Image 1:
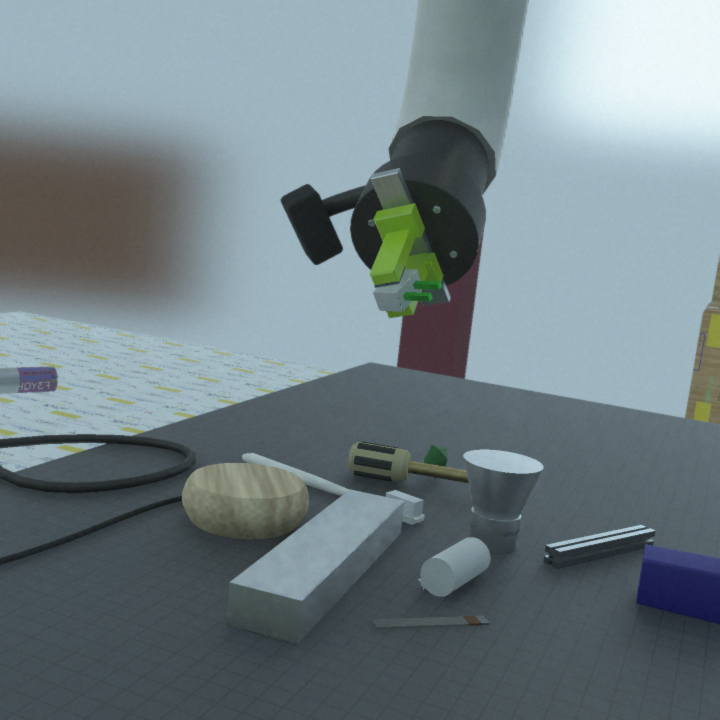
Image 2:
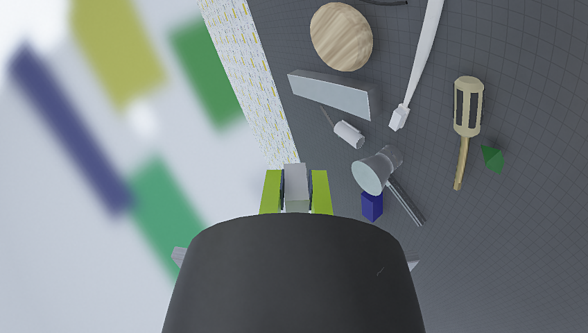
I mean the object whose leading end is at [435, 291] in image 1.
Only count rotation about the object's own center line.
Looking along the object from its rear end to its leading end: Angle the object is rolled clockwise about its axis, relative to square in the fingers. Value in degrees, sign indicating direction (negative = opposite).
-4
